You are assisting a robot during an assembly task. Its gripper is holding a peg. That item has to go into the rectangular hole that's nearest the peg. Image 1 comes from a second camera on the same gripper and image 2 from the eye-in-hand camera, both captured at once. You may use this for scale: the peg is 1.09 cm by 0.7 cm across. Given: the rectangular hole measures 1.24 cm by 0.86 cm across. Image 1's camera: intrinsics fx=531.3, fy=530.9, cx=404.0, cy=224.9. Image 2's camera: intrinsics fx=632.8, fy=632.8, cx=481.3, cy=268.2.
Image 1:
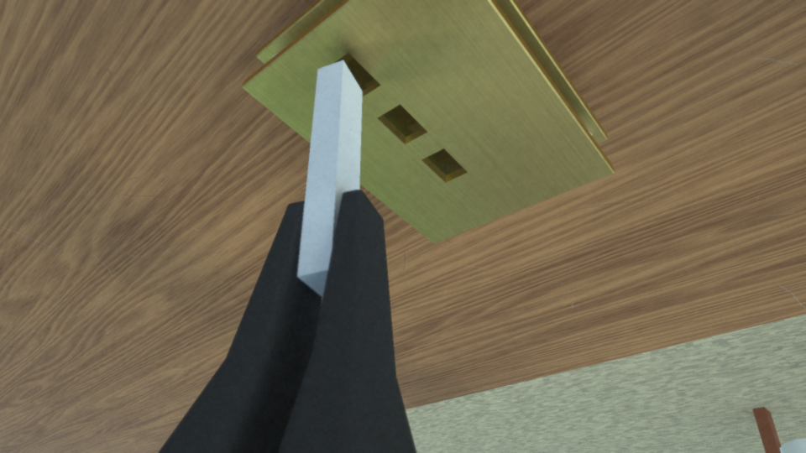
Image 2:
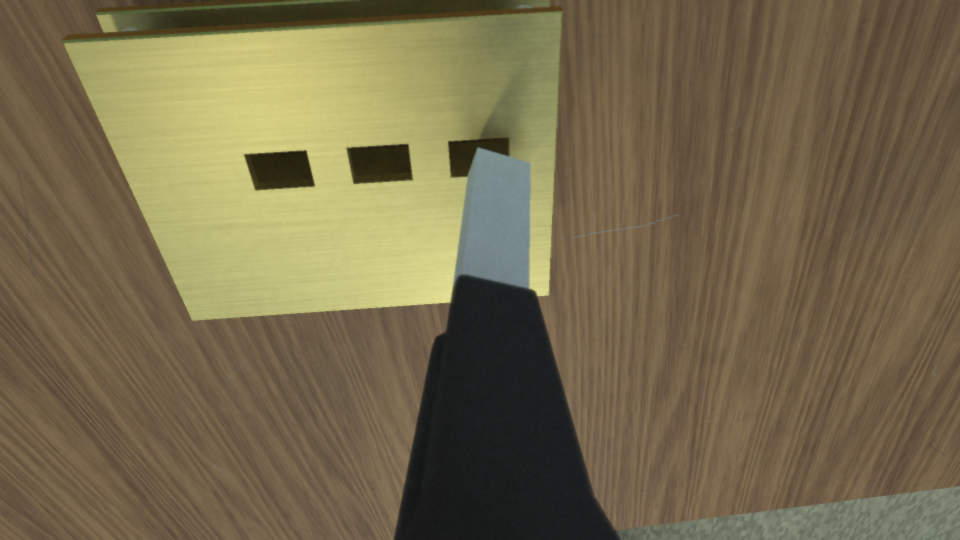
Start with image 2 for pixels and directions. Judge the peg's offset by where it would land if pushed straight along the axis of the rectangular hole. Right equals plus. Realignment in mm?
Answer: -3.5 mm
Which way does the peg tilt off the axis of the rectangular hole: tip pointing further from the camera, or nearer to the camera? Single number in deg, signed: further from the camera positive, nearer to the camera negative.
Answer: -2
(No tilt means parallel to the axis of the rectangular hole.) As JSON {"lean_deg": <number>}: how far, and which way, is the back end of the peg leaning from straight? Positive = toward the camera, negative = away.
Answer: {"lean_deg": -2}
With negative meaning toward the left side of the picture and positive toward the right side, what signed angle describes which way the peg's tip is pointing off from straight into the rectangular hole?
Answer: +8°
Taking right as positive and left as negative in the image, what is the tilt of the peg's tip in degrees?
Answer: 8°
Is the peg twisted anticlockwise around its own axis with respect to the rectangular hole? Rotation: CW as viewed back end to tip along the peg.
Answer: No
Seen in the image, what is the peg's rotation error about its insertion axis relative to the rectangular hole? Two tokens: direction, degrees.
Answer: clockwise 19
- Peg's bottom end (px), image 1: (340, 80)
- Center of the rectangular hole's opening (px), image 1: (353, 77)
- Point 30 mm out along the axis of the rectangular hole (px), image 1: (333, 158)
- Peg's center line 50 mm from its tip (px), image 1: (330, 249)
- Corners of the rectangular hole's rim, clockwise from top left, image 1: (325, 69), (348, 52), (381, 85), (357, 100)
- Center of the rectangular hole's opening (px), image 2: (479, 157)
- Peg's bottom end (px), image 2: (498, 169)
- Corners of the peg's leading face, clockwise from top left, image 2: (477, 147), (530, 162), (519, 190), (467, 176)
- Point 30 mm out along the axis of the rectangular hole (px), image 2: (490, 248)
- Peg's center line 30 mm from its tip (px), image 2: (491, 273)
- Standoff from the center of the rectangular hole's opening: 5.1 mm
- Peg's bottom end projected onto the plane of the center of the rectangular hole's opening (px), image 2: (496, 156)
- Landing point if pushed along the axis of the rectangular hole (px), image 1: (343, 68)
